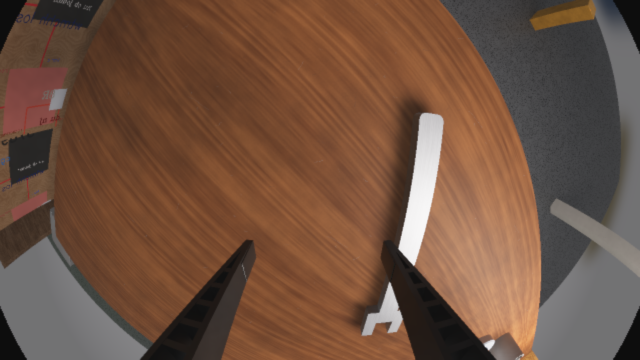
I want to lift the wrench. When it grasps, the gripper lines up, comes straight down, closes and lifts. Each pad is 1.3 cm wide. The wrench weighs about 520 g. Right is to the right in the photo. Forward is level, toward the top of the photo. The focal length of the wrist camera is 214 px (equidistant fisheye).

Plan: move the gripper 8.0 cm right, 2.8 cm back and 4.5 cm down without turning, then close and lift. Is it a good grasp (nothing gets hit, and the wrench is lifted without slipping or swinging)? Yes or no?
Yes

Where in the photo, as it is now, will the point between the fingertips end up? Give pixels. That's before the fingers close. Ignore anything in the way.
[410, 241]

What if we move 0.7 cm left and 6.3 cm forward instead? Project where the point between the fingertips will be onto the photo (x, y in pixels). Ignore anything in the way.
[302, 136]
